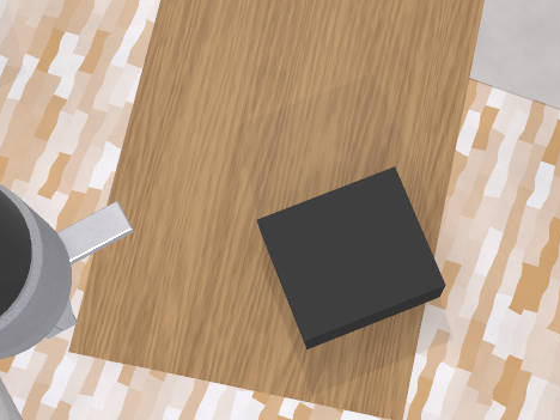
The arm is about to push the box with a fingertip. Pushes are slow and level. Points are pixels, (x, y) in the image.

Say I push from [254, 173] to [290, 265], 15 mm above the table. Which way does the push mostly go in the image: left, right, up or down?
down

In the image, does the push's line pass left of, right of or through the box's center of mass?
Left of it

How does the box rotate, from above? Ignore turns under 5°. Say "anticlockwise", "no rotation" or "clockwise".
anticlockwise
